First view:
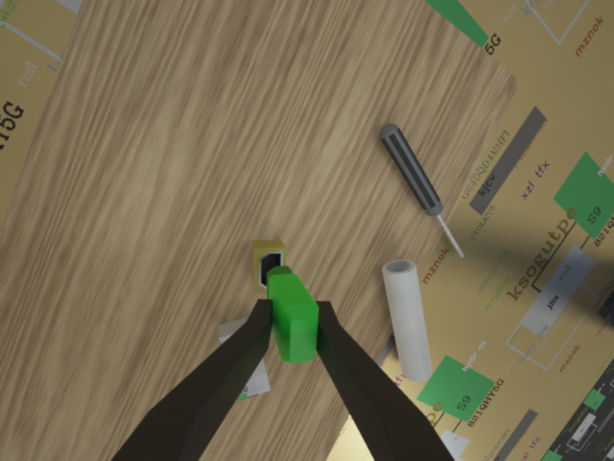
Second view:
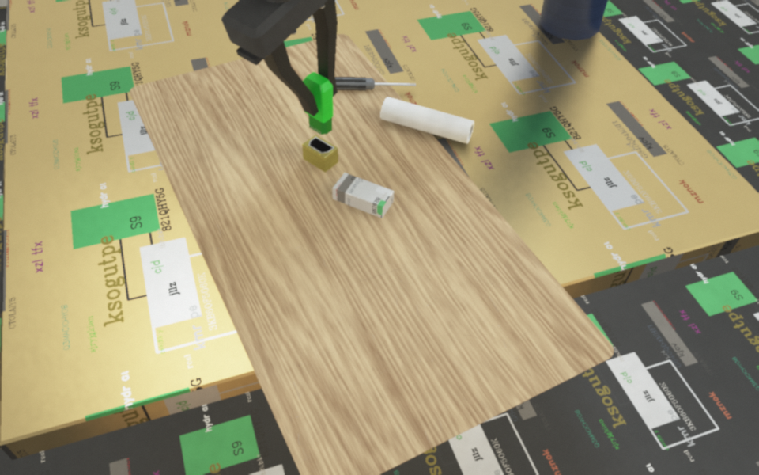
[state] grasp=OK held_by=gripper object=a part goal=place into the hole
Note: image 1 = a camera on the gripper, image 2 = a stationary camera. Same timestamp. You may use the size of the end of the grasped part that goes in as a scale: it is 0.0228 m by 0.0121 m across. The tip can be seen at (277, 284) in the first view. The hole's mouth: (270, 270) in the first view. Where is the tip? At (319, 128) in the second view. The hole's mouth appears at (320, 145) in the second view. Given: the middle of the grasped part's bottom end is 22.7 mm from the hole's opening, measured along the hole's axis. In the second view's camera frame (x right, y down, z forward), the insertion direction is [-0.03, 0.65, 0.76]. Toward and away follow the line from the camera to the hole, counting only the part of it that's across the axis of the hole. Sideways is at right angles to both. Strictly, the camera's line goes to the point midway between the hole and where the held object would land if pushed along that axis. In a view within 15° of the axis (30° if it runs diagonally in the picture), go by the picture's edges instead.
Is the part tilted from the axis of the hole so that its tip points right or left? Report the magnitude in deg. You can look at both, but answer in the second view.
0°
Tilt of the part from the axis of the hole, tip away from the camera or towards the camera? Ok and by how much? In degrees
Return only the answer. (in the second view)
0°
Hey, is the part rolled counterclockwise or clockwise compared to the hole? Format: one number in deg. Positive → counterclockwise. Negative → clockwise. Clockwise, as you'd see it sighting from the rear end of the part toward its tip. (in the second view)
0
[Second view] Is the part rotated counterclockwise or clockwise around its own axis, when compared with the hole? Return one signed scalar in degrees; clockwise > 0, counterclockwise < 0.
0
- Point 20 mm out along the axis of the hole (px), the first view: (276, 282)
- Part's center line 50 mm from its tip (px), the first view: (298, 329)
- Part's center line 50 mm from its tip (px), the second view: (317, 86)
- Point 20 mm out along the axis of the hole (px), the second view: (319, 130)
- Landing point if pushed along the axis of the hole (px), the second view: (320, 145)
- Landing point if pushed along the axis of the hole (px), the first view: (270, 271)
